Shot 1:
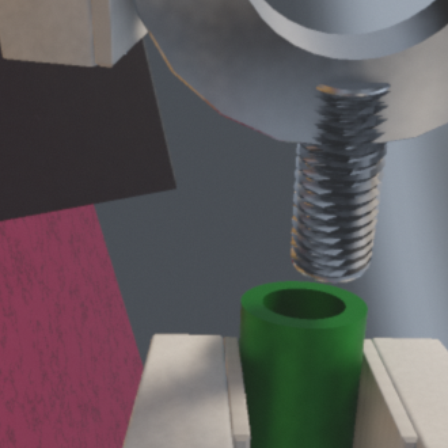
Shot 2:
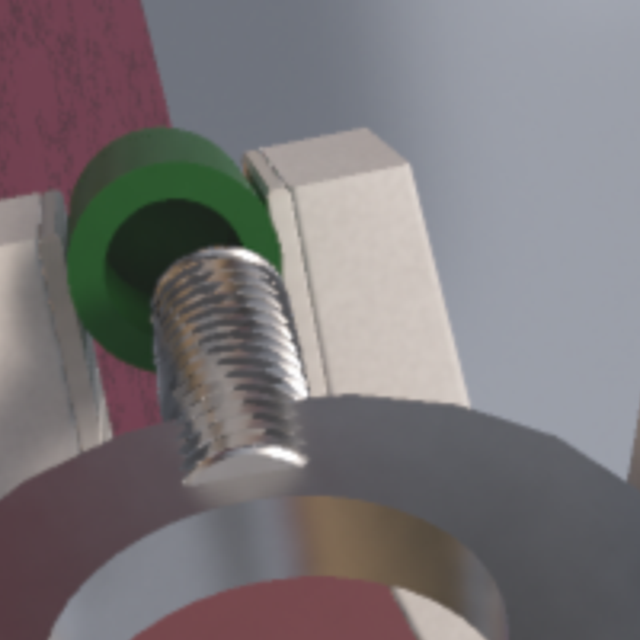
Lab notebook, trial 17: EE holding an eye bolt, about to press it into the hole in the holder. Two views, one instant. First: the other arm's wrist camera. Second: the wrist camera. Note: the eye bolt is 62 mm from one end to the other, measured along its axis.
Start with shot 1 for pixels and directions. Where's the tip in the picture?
(330, 259)
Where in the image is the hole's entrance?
(304, 303)
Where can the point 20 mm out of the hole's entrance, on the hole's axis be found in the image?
(316, 146)
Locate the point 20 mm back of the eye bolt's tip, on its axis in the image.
(345, 111)
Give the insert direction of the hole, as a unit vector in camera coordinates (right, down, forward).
[-0.04, 0.93, 0.36]
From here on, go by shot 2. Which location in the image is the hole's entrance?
(175, 269)
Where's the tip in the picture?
(219, 304)
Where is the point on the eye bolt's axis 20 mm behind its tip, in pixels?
(245, 469)
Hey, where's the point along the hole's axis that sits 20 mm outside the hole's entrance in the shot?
(191, 325)
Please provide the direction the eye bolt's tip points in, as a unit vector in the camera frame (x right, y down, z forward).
[-0.04, -0.49, 0.87]
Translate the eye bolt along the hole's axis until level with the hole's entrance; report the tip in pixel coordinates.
(213, 287)
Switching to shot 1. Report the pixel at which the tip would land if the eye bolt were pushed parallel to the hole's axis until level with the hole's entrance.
(325, 309)
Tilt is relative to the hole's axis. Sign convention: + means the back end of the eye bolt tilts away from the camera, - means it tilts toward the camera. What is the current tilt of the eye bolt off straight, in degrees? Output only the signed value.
-19.4
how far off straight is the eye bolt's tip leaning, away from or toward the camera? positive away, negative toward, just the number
+19.4°
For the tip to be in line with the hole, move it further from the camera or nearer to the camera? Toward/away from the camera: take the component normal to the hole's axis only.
further
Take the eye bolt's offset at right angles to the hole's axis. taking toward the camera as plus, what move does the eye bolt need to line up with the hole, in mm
-1.4 mm
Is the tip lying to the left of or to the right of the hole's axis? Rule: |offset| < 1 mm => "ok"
right
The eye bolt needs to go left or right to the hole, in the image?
Left
